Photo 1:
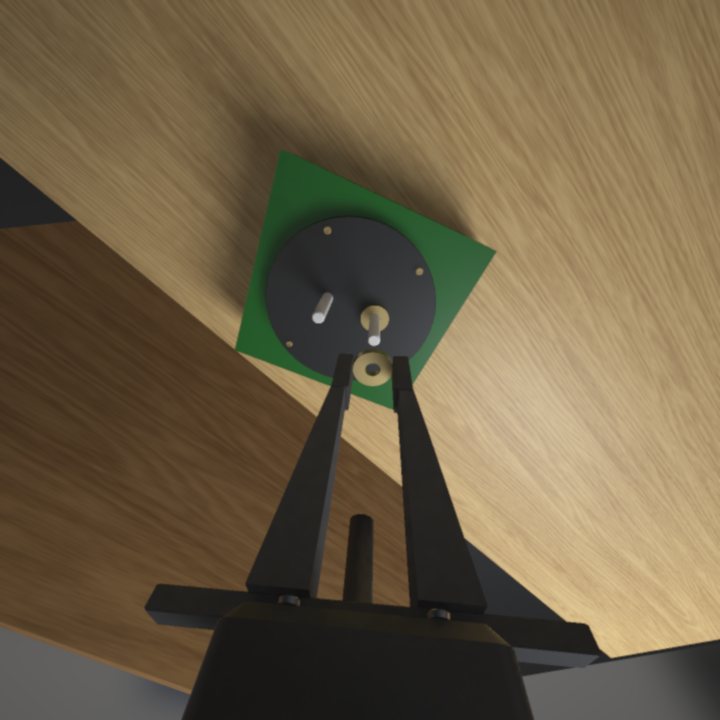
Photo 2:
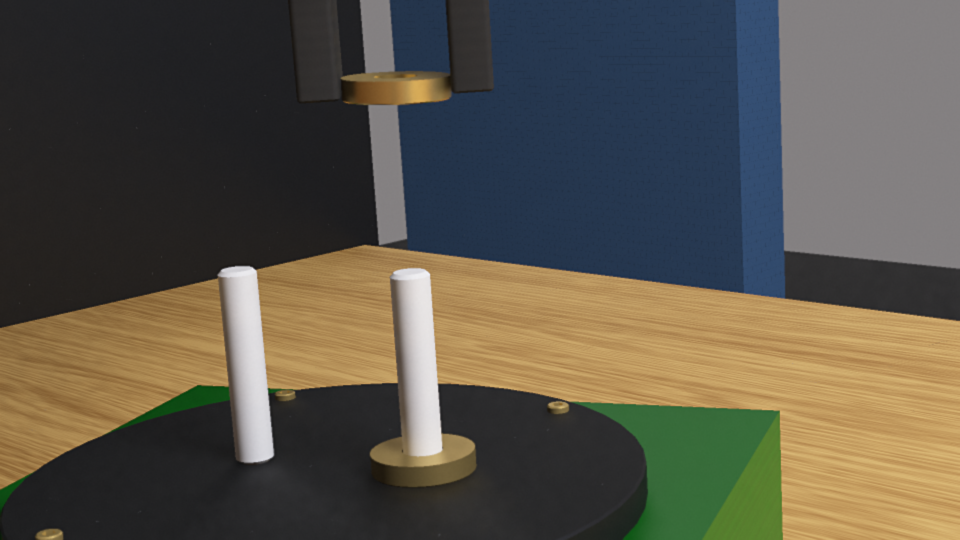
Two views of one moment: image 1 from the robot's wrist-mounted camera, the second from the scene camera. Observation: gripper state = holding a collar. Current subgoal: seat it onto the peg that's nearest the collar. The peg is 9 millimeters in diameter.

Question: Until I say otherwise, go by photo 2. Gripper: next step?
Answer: Shift the collar 1.6 mm to the near side. Then slide it straight on.
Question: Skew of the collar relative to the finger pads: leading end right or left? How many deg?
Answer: 2° left
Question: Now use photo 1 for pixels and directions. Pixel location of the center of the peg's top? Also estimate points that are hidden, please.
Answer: (373, 340)
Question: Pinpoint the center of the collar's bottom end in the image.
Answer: (372, 365)
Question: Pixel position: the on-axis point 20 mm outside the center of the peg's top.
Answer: (373, 353)
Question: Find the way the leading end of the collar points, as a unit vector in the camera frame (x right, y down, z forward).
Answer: [0.04, -0.51, 0.86]
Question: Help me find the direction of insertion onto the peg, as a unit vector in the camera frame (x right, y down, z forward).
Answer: [0.08, -0.49, 0.87]
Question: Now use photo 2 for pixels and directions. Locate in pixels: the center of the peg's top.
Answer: (409, 271)
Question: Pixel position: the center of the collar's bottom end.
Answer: (396, 99)
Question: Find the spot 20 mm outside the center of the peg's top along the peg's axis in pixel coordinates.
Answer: (402, 182)
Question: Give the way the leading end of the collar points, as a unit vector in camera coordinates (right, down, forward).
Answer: [0.03, 0.97, 0.22]
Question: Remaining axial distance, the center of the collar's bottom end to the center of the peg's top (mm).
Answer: 38.2 mm
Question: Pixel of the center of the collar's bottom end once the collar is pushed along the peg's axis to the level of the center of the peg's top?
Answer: (409, 270)
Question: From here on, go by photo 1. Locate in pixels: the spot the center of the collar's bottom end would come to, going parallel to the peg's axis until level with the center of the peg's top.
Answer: (373, 338)
